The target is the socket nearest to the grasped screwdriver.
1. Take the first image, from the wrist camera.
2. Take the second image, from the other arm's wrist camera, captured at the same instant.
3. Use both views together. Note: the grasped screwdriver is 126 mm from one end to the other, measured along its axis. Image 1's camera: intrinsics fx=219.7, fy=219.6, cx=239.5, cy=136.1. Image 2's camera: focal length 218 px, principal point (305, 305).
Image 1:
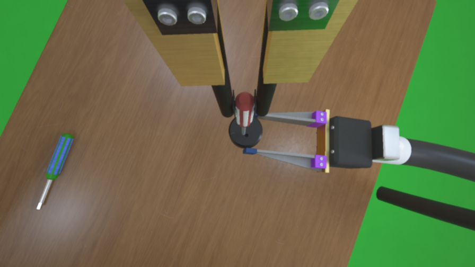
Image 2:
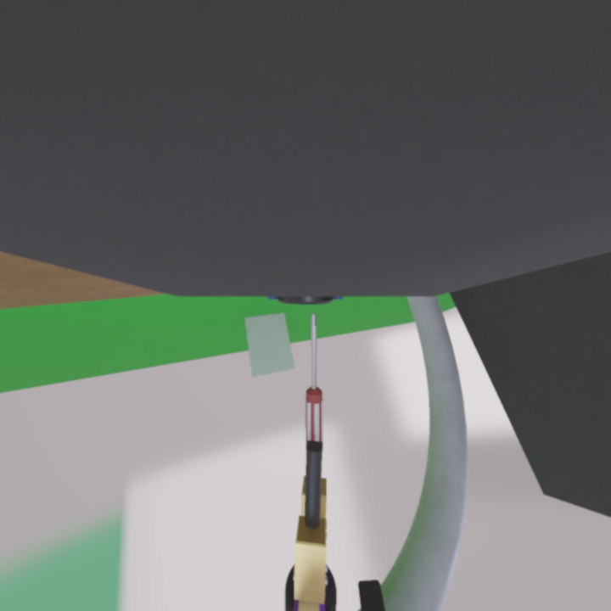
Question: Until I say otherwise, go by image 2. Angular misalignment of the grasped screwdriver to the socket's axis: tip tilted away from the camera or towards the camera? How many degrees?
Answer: away, 0.3°

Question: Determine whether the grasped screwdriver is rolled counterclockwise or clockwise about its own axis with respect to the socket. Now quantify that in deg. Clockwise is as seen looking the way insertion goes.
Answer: Hard to tell from this view: probably between 38.0° clockwise and 31.0° counterclockwise. A closer look or another angle would help.

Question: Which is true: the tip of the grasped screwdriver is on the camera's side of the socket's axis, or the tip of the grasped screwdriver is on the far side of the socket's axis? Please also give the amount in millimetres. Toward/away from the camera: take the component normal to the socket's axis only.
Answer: far side, 4.2 mm
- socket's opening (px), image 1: (246, 135)
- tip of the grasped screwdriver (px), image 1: (243, 133)
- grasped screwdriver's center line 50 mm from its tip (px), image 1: (243, 124)
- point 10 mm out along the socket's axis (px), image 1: (246, 133)
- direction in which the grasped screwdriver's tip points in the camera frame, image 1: [0.01, 0.18, 0.98]
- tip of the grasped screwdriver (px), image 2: (313, 313)
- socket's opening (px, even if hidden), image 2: (314, 302)
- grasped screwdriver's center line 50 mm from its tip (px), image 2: (313, 372)
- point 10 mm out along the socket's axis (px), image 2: (314, 314)
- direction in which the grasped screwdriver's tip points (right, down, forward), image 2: [-0.01, -1.00, -0.10]
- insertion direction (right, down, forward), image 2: [0.01, -0.99, -0.10]
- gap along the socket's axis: 9.9 mm
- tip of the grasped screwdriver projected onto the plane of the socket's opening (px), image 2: (313, 301)
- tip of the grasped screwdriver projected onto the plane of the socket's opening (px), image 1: (243, 134)
